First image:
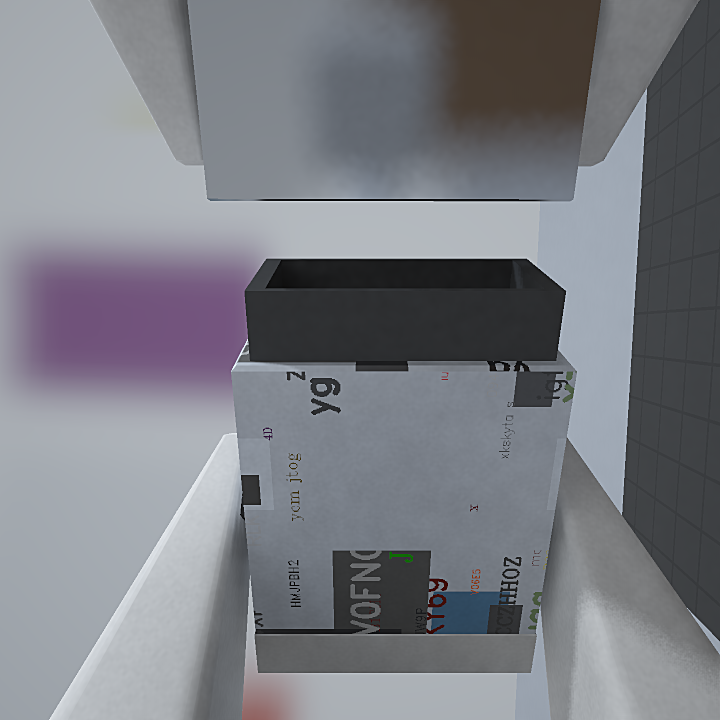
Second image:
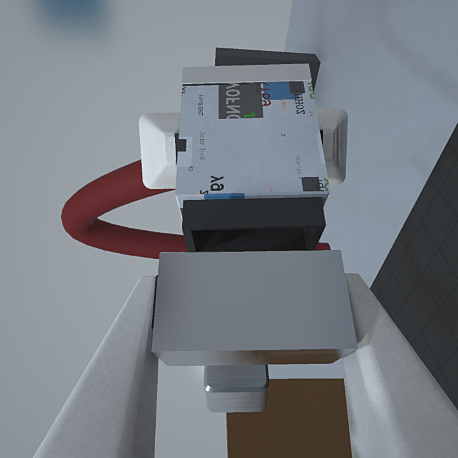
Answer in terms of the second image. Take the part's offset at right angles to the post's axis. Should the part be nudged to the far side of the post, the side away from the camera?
Yes
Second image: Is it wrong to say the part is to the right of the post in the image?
Yes
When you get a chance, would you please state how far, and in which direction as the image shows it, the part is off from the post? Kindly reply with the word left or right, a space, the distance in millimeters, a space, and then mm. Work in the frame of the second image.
left 2 mm
